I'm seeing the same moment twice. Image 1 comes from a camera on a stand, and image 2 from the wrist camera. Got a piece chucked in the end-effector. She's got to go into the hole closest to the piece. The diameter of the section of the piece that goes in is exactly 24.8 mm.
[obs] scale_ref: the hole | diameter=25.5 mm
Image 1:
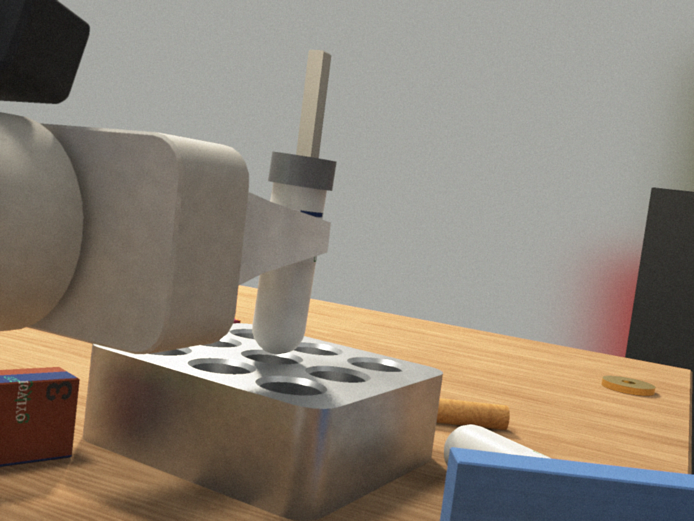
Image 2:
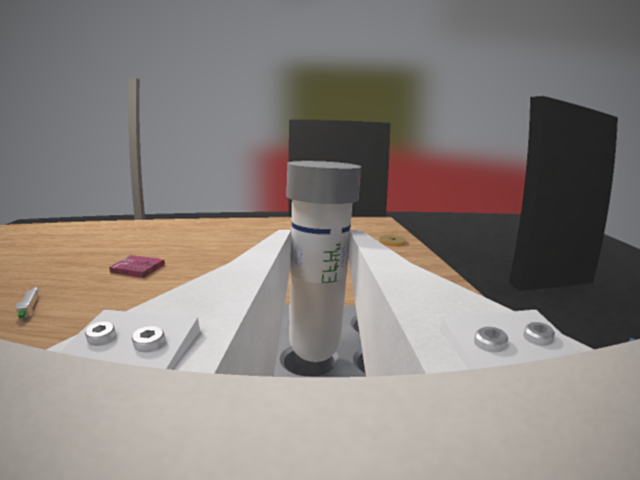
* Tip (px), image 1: (275, 353)
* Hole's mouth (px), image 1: (272, 356)
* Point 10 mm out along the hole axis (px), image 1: (274, 335)
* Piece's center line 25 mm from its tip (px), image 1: (283, 300)
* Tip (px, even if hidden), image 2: (314, 356)
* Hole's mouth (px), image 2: (309, 358)
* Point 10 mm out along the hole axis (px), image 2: (309, 341)
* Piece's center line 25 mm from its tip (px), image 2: (316, 312)
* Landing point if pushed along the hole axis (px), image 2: (314, 360)
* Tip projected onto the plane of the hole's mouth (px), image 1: (274, 358)

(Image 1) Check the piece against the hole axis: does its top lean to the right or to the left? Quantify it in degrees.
1° right

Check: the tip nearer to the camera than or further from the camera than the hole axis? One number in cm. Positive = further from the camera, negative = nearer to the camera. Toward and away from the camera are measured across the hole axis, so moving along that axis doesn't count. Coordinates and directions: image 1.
-0.27

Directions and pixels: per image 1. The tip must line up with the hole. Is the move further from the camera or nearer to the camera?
Further

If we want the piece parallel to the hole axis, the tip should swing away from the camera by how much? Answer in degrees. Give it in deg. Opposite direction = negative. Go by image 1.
-1

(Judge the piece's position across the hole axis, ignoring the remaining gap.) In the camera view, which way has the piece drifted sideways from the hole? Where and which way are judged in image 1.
To the right

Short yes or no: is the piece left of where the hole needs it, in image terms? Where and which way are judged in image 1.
No
